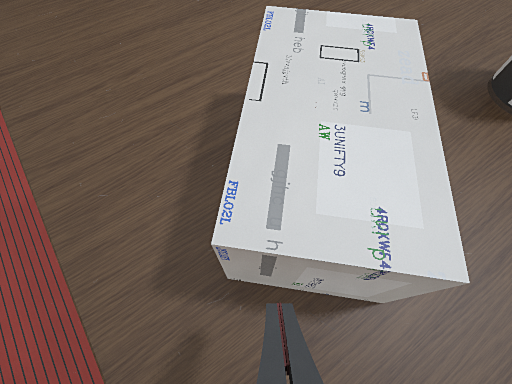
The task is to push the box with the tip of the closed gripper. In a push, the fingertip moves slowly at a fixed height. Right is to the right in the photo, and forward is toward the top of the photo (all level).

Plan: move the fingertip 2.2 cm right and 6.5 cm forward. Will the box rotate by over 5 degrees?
No

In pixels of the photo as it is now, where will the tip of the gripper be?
[316, 168]

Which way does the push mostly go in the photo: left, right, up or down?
up

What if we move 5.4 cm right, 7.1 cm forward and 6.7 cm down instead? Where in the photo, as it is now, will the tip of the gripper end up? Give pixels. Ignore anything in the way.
[340, 211]

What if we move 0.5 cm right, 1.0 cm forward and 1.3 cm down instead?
[285, 285]

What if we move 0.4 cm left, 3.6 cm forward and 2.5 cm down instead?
[265, 237]

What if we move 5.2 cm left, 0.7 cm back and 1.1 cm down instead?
[154, 326]

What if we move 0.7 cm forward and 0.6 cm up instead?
[279, 285]

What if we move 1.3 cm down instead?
[276, 309]

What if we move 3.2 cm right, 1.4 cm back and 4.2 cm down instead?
[335, 343]

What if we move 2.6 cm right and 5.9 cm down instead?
[315, 315]
